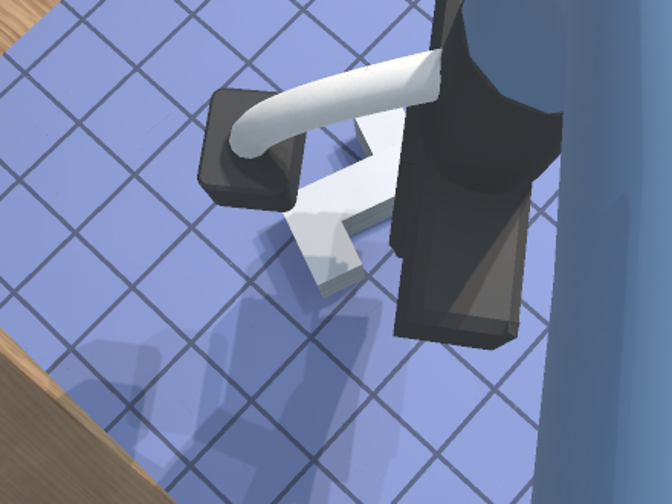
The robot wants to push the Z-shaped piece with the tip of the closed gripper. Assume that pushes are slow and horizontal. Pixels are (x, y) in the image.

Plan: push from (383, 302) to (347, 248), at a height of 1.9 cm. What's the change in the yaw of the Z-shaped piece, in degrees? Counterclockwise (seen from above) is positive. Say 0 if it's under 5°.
-17
